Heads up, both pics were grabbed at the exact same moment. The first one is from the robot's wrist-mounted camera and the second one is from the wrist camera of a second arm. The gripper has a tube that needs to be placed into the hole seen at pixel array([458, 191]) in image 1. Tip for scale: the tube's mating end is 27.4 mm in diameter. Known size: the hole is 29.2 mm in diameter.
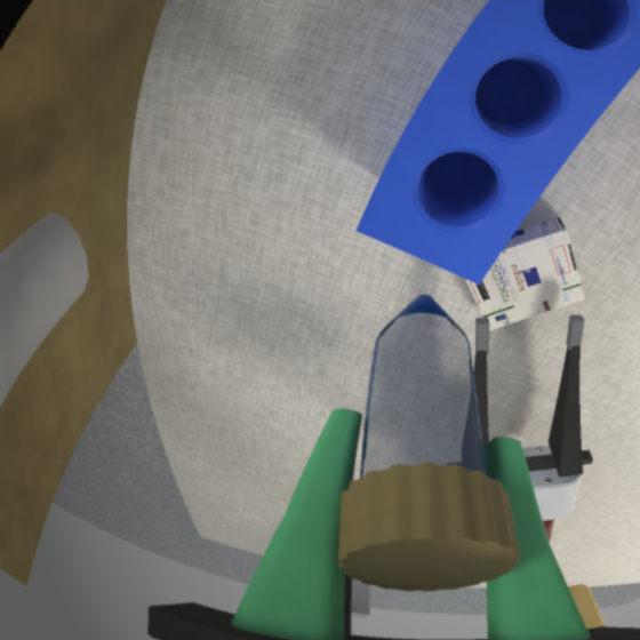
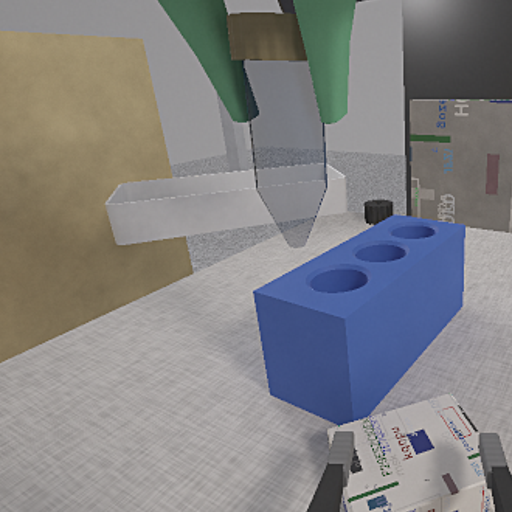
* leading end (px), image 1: [424, 302]
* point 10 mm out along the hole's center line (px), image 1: [457, 200]
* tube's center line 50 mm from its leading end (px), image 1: [422, 425]
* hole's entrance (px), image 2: [338, 277]
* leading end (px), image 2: [297, 244]
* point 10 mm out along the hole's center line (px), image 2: [337, 259]
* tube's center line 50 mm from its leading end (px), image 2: [287, 121]
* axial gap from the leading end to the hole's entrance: 29 mm
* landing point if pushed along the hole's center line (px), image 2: [304, 305]
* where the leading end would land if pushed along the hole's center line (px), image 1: [429, 261]
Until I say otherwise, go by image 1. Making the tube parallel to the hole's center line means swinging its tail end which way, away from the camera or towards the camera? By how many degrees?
towards, 1°
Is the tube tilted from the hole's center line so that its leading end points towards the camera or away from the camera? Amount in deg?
towards, 1°
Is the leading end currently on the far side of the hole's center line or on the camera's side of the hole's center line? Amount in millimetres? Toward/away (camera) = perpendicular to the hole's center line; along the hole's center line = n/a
far side, 29 mm
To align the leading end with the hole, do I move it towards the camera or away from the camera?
towards
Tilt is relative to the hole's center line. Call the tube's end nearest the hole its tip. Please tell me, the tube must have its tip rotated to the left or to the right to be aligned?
To the right.
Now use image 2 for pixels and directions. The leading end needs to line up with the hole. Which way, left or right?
right
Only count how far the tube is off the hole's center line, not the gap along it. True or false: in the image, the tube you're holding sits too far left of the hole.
True
